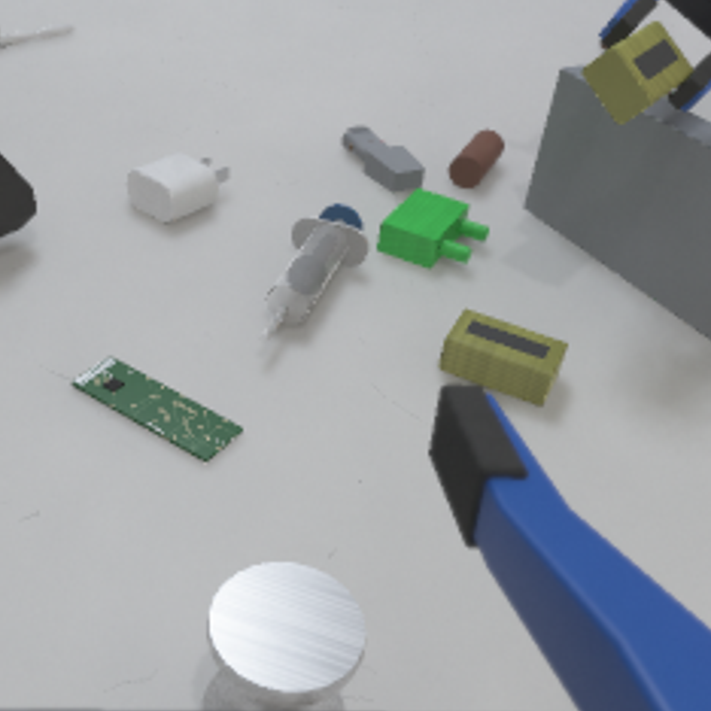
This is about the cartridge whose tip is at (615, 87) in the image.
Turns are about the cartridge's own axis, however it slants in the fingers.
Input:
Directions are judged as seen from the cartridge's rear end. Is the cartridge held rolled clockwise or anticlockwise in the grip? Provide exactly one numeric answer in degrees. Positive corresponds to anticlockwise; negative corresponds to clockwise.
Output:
10
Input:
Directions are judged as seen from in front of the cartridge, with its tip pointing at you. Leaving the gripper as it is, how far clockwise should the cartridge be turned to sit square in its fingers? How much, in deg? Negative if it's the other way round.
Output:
-10
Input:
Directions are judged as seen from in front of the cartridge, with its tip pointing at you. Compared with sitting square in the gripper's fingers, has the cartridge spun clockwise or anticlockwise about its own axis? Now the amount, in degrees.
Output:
Clockwise, 10 deg
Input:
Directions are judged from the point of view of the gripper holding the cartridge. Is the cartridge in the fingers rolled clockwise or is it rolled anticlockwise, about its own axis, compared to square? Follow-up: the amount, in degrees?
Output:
Anticlockwise, 10 deg
